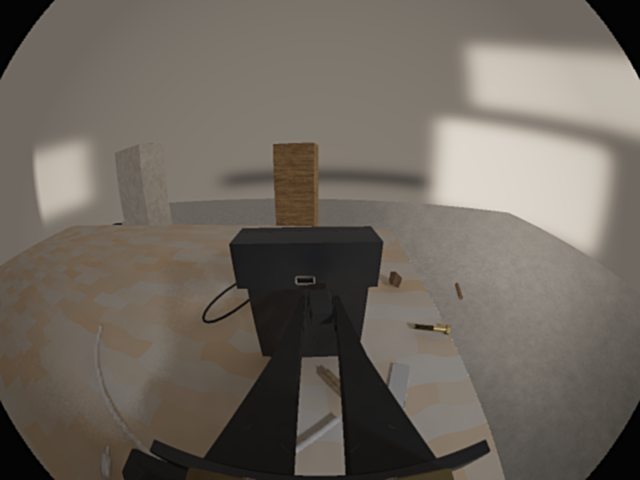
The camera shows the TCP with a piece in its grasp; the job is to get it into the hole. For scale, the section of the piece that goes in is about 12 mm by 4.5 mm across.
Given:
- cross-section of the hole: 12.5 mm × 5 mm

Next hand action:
Tilt the piece's rear end 3° left, pivoting on its tip. Move the piece 0.0084 m left and 0.0010 m closer to the camera. Then guide it straight in.
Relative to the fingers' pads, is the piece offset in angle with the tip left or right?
left
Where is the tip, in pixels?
(316, 285)
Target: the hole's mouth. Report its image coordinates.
(305, 280)
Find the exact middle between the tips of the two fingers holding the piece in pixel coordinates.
(320, 298)
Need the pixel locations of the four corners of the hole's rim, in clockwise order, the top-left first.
(296, 277), (313, 277), (313, 283), (296, 283)
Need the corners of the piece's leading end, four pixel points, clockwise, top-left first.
(308, 283), (325, 282), (325, 288), (308, 288)
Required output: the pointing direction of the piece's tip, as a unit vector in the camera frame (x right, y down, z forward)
[-0.10, -0.36, 0.93]
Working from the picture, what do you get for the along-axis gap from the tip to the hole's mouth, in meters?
0.0061 m
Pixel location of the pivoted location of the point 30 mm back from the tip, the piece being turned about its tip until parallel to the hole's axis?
(318, 312)
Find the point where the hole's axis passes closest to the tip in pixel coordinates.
(305, 284)
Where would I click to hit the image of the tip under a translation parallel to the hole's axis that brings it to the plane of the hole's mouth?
(316, 281)
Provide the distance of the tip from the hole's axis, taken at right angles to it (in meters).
0.0084 m
